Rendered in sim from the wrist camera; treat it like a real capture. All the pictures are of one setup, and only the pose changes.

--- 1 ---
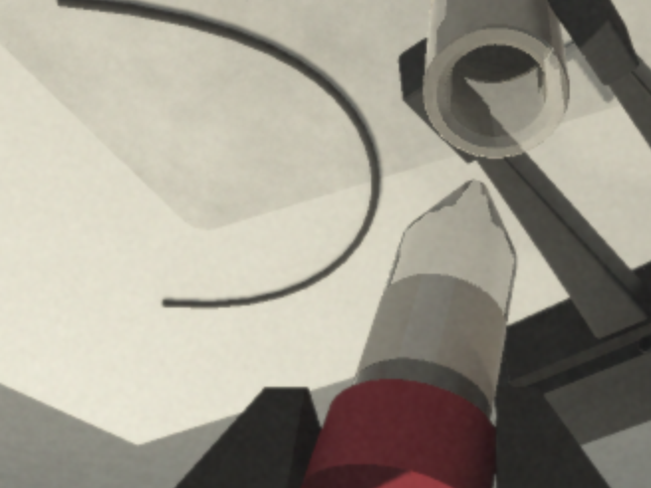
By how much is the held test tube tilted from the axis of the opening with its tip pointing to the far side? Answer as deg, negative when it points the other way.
-0.5
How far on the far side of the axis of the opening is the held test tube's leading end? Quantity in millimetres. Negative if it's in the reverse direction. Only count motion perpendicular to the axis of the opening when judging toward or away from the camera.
+0.2
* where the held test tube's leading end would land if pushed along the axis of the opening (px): [475, 98]

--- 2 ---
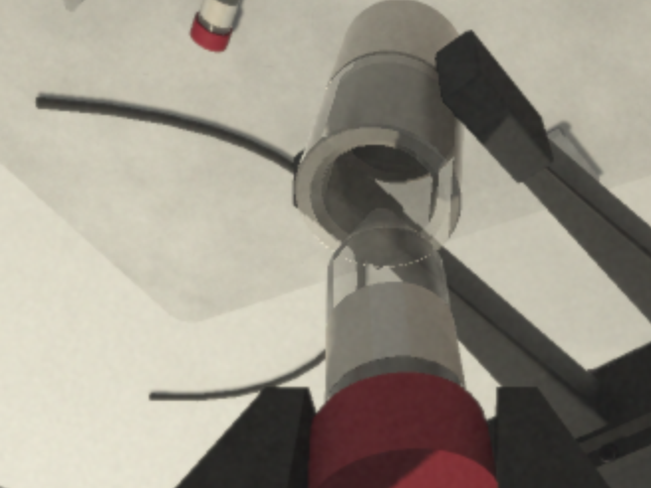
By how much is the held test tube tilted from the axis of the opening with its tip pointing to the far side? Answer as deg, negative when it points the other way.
+2.3
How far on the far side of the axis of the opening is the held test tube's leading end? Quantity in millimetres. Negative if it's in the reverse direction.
+2.5
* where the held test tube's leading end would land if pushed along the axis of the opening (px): [381, 217]

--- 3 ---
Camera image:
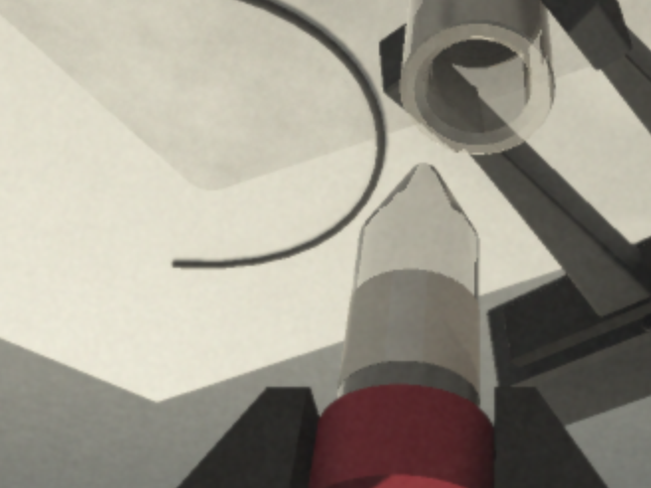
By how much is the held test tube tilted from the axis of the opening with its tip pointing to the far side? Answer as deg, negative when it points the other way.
0.0
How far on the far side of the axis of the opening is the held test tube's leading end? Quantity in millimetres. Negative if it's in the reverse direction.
+0.7
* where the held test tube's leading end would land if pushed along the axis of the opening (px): [429, 95]

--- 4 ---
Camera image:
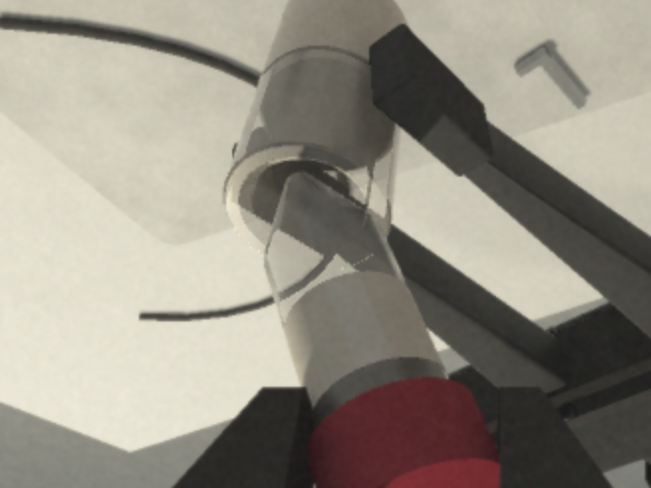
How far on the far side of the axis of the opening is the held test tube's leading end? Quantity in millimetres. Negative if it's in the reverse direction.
-5.8
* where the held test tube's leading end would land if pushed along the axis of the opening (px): [300, 178]

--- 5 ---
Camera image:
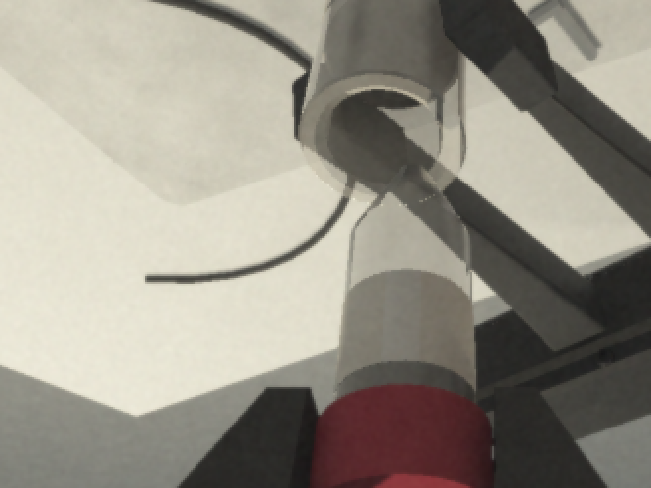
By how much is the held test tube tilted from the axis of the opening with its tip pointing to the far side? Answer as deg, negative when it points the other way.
+0.2
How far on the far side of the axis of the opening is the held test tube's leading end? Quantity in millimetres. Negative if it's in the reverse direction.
0.0
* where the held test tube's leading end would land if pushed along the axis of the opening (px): [414, 149]

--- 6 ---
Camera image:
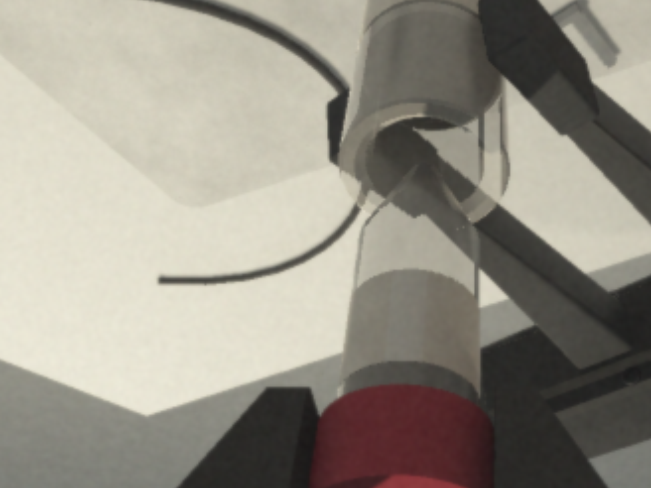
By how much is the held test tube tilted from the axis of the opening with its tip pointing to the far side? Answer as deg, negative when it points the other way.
0.0
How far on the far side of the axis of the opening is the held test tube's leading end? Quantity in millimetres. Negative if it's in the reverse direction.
0.0
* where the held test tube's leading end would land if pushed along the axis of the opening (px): [424, 173]
